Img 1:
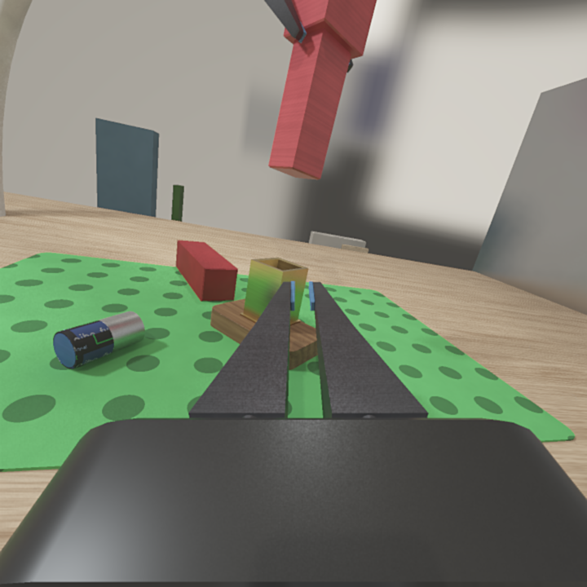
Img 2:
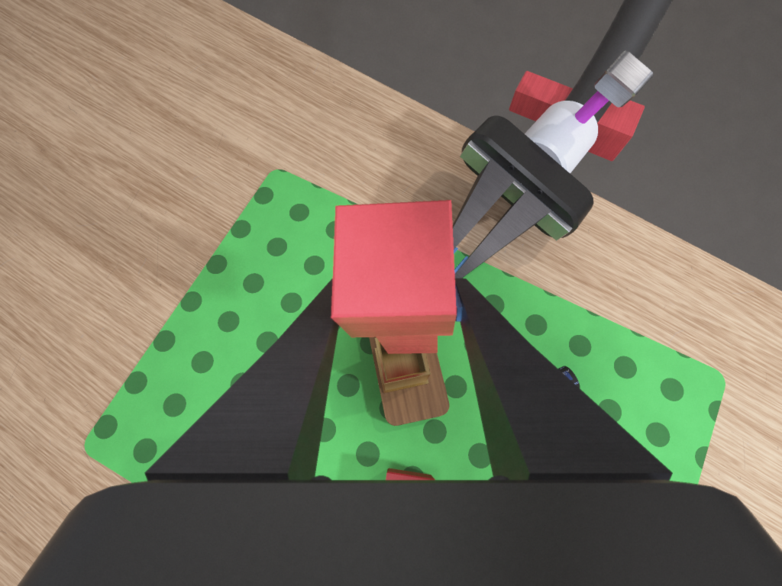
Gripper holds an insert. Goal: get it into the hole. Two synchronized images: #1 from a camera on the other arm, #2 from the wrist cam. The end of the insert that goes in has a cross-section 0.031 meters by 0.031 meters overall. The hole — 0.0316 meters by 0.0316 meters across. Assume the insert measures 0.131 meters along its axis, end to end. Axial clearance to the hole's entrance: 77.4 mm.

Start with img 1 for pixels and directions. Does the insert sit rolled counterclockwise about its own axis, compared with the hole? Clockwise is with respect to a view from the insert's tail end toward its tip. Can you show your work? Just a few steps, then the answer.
Across its tip, its midline runs from (280, 168) to (306, 178)
Matched to the hole, that would run from (283, 168) to (303, 178)
So it's rolled about 12° clockwise
Final answer: No
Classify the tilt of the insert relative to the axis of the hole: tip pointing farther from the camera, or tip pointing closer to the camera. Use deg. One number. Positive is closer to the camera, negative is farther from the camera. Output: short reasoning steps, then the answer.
If it were straight, the insert would be seen about 93° from end-on
It's seen about 98° from end-on
Its tail end leans 98 - 93 = 5° farther from the camera, so its tip points closer to the camera
Final answer: 5
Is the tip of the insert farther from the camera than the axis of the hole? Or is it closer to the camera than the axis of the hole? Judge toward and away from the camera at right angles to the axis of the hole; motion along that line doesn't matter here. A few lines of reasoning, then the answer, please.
Tip at (293, 173), hole at (280, 263)
Gap along the axis ≈ 77.4 mm
Pushed straight in, it lands at (278, 264)
Its miss has a component of 1.6 px closer to the camera
Scale that way ≈ 0.25 px/mm
Offset = 1.6 / 0.25 = 6.4 mm
Final answer: Closer
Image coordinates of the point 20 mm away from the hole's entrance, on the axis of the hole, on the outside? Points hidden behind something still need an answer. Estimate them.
(284, 242)
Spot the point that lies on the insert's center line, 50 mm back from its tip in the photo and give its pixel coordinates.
(309, 107)
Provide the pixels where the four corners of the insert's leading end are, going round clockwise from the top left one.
(269, 167), (292, 169), (318, 179), (295, 177)
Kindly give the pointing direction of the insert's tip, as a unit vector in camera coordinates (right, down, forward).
[-0.24, 0.94, 0.23]
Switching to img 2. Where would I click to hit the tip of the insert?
(412, 329)
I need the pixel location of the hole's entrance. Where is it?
(402, 355)
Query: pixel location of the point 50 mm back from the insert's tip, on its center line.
(407, 310)
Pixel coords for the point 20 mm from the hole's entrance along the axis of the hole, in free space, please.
(402, 351)
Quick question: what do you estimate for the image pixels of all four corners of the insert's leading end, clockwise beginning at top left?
(390, 308), (434, 307), (435, 351), (390, 352)
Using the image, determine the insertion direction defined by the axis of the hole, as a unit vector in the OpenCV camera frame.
[0.01, 0.31, 0.95]
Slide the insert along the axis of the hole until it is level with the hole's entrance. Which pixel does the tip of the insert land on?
(408, 351)
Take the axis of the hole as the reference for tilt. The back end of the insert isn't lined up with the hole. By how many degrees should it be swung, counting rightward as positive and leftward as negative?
+5°
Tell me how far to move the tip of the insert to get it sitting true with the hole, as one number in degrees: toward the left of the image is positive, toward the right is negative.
5°
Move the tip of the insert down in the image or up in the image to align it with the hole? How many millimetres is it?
Down, 3.7 mm
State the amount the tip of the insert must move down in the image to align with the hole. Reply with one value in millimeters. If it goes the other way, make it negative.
3.7
